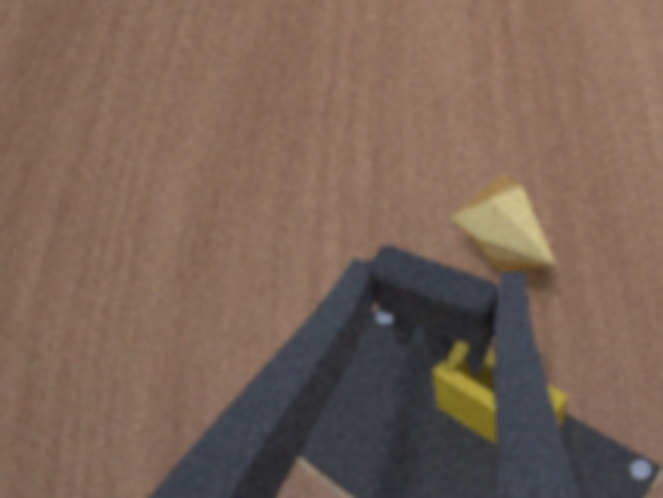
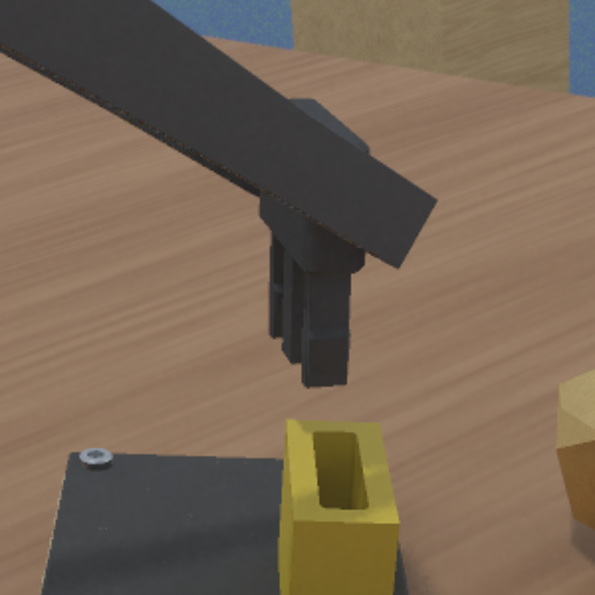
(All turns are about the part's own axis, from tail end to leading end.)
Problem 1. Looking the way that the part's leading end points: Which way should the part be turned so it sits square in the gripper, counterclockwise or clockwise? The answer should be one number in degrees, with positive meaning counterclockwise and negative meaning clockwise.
18

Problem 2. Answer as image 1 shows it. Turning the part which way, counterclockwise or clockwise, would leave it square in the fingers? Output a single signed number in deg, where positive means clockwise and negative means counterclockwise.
-18

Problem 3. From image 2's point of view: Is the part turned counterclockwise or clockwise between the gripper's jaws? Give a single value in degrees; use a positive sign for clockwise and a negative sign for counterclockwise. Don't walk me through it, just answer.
18

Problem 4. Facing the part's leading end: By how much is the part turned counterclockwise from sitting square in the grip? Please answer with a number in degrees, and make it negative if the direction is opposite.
18
